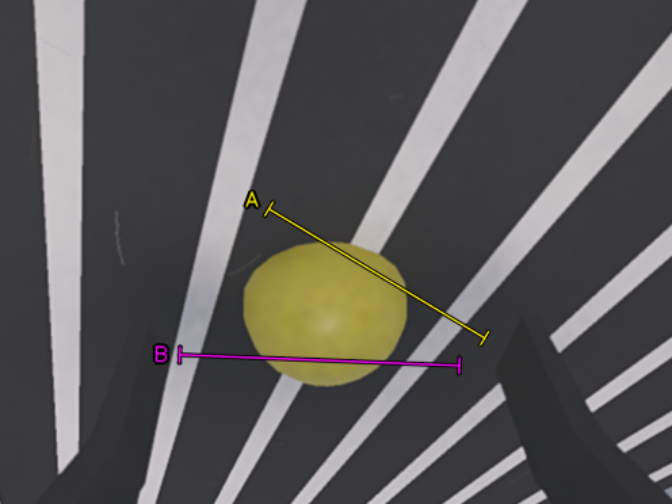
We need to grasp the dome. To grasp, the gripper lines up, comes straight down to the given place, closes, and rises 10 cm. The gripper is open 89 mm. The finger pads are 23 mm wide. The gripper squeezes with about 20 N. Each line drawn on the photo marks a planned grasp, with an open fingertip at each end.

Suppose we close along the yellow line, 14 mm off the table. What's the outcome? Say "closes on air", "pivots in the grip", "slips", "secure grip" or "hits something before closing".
slips
